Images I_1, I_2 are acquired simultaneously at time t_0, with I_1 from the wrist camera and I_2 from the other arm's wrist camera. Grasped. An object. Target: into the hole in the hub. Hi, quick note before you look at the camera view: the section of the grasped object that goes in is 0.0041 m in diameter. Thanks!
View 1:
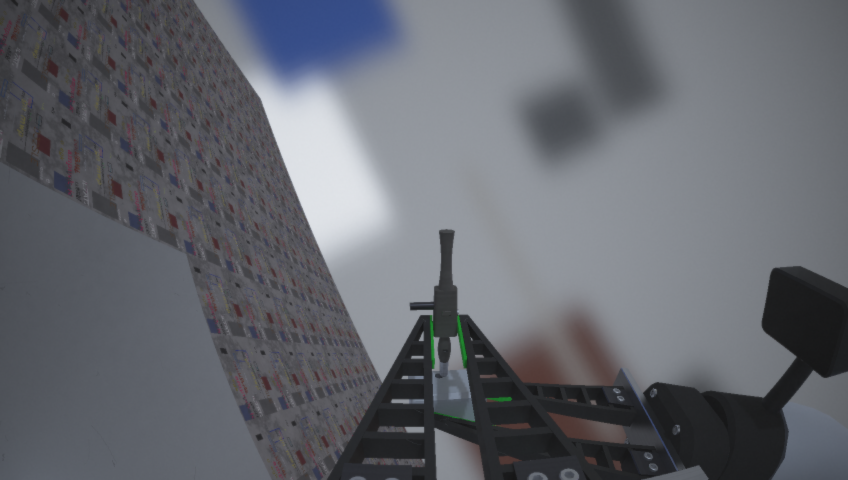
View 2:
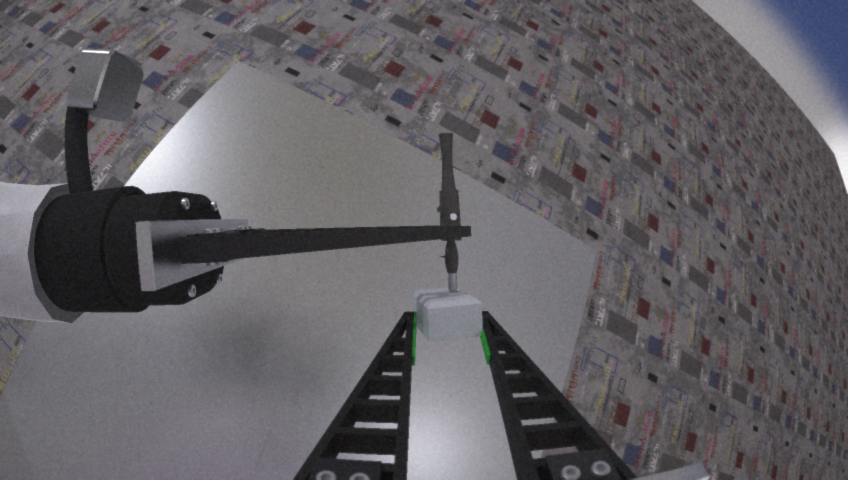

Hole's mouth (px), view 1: (439, 375)
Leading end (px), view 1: (443, 375)
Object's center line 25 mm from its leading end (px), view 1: (444, 328)
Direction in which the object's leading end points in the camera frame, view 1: [0.00, 0.97, 0.26]
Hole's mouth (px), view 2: (453, 291)
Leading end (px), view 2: (452, 291)
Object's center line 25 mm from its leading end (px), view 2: (450, 234)
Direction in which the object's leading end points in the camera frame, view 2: [0.05, 1.00, 0.06]
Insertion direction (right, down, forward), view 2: [0.05, 1.00, 0.06]
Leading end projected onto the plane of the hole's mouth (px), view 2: (452, 292)
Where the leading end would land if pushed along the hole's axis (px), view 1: (443, 376)
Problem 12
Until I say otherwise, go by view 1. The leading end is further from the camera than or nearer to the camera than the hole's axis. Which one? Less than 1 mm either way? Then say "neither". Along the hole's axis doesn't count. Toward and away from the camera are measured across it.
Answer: neither
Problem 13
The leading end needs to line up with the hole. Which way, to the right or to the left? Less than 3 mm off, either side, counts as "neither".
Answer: neither
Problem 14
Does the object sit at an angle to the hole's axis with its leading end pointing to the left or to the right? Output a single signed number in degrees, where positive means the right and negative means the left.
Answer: 0
